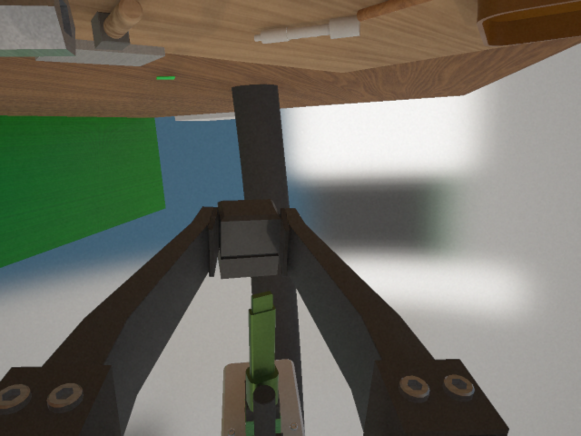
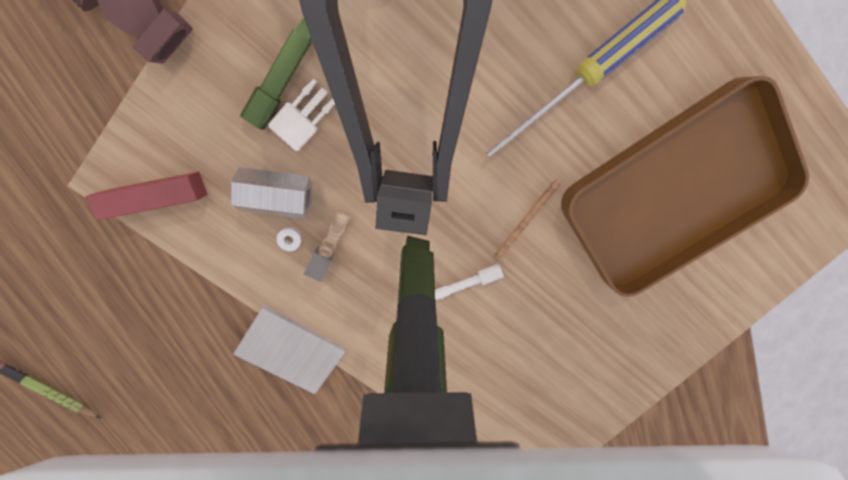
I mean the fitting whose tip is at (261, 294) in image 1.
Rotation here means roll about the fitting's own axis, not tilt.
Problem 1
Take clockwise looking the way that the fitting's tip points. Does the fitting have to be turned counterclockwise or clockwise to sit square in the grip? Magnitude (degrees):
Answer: Counterclockwise, 17°
